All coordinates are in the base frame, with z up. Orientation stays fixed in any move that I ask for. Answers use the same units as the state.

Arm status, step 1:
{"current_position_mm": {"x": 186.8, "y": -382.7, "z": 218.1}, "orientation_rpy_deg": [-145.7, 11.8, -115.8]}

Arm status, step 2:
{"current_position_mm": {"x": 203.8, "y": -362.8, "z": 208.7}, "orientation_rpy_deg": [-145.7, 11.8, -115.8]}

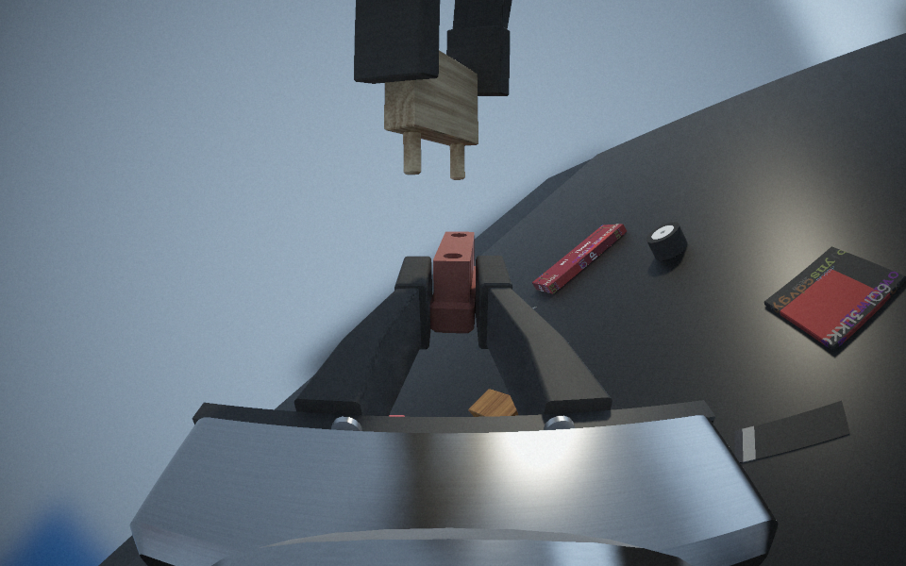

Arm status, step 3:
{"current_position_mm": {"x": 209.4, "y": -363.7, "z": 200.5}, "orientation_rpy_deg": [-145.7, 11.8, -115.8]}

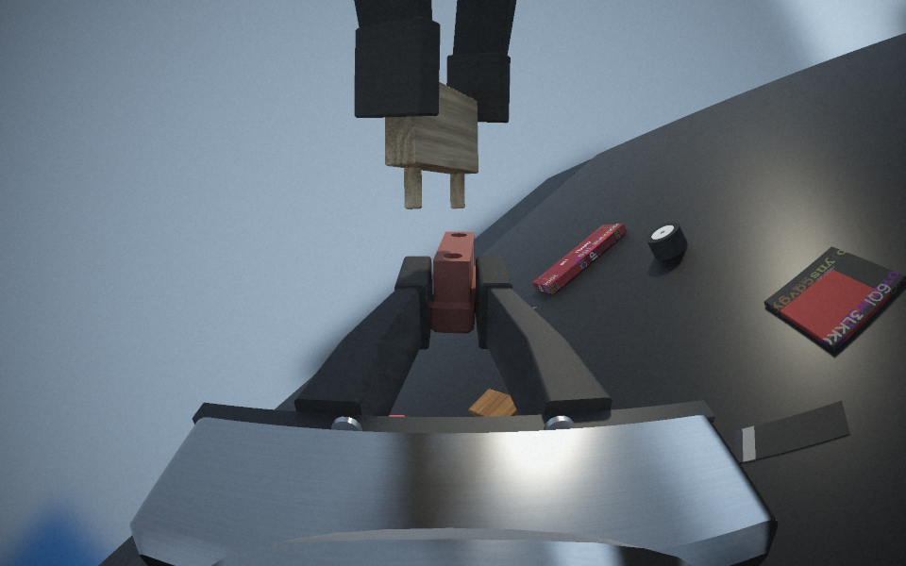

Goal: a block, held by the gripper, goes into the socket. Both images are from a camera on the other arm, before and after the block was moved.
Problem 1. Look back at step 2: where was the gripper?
{"x": 203.8, "y": -362.8, "z": 208.7}
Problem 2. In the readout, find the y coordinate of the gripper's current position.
-363.7
